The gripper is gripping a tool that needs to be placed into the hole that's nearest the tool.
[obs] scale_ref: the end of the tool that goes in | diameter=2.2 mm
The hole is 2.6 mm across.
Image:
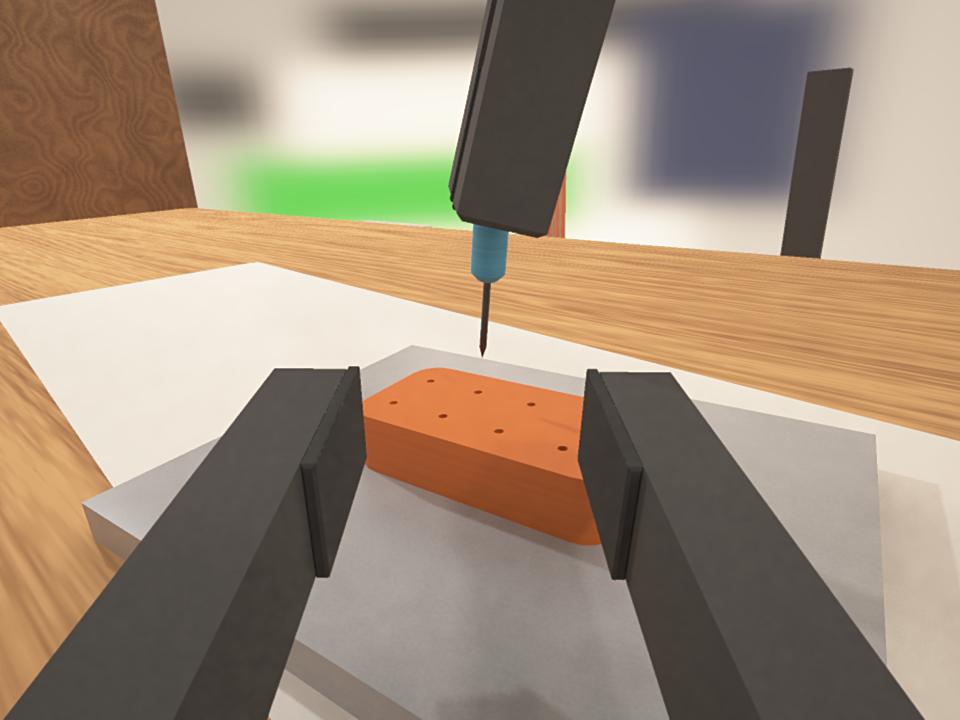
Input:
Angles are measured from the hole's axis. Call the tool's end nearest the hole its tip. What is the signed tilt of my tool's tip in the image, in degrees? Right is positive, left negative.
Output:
-5.5°
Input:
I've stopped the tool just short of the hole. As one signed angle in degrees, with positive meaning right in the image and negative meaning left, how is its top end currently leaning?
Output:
5.5°
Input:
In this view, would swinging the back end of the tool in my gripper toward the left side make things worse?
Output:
No
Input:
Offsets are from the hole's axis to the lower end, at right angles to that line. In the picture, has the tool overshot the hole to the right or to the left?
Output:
It has overshot to the right.
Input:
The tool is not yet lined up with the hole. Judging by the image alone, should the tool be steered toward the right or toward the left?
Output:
Toward the left
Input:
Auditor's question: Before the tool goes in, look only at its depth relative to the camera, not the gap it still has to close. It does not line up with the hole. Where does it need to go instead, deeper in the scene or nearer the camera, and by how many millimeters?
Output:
Deeper in the scene, 6 mm
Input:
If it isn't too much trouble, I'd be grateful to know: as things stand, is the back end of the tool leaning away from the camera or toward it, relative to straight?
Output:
Toward
